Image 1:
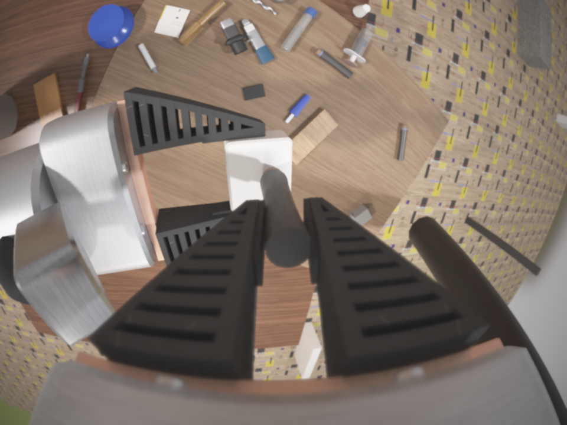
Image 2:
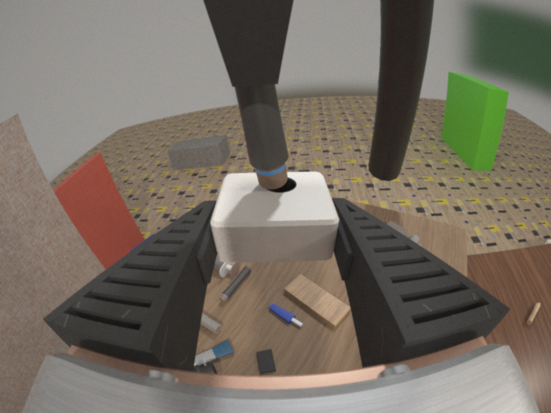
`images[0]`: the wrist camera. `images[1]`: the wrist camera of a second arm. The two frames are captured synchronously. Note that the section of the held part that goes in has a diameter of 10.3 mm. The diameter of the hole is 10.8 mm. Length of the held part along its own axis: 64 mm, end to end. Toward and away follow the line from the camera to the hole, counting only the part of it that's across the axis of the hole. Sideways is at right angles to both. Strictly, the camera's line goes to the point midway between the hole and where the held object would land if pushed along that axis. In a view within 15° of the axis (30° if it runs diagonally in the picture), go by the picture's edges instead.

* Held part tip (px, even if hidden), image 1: (272, 176)
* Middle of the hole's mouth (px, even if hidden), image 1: (272, 179)
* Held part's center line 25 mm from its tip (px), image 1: (276, 195)
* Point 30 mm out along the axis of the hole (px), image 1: (288, 211)
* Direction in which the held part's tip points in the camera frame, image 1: [-0.11, -0.42, 0.90]
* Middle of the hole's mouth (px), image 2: (280, 184)
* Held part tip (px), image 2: (273, 180)
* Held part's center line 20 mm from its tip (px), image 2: (263, 128)
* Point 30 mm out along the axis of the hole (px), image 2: (279, 98)
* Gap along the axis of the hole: 0.0017 m
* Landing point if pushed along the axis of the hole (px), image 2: (273, 184)
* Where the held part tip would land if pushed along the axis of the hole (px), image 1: (271, 175)

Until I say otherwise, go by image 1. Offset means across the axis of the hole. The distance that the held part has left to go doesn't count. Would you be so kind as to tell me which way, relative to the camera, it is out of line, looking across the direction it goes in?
Toward the camera

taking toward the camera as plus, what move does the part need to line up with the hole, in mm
-2.2 mm

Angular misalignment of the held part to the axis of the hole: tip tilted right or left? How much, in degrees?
4.7 degrees right

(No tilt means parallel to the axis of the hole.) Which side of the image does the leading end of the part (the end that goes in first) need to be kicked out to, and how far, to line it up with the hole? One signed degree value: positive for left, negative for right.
4.7°

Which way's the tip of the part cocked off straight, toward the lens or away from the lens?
Away

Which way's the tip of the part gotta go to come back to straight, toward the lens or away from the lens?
Toward

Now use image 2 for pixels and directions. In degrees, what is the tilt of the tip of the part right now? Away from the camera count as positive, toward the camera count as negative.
+8.9°

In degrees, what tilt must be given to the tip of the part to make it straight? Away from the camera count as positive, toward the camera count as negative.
-8.9°
